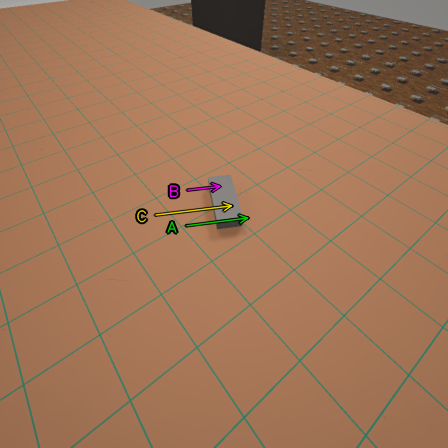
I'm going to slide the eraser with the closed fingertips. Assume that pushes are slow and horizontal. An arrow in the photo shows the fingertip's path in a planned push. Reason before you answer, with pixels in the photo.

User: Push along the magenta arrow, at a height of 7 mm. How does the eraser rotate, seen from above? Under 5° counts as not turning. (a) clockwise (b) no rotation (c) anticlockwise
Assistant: Center of mass: [224, 200]
Path: [187, 190] to [219, 186]
Looking along the push, its line passes 17 mm left of the center of mass.
Pushing on the left turns it clockwise.
Answer: a
